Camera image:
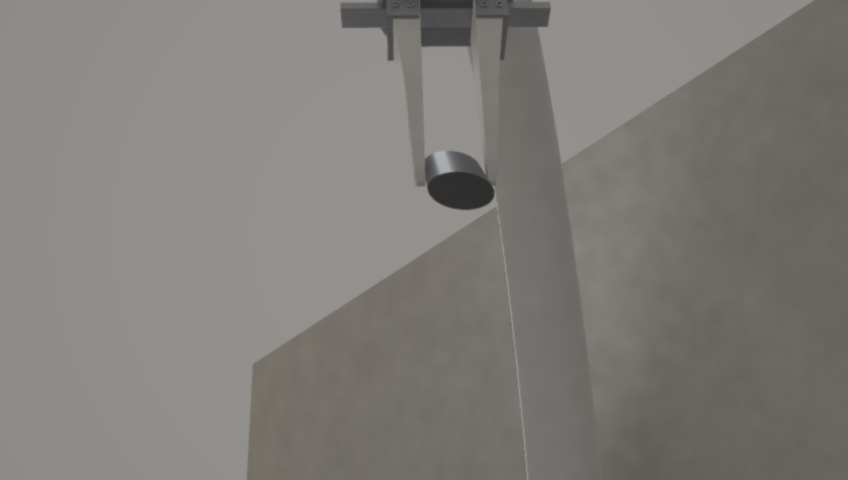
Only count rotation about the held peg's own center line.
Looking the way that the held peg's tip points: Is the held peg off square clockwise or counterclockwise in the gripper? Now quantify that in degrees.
Counterclockwise, 8°

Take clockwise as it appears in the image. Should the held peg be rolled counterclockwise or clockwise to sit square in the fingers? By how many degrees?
Counterclockwise, 8°

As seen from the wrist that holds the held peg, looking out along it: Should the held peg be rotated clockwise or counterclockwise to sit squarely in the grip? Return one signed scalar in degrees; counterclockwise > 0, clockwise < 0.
-8

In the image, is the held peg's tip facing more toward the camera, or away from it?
Toward

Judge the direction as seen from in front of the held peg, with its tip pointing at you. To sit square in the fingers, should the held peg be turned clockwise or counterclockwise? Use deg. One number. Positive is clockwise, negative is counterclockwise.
-8
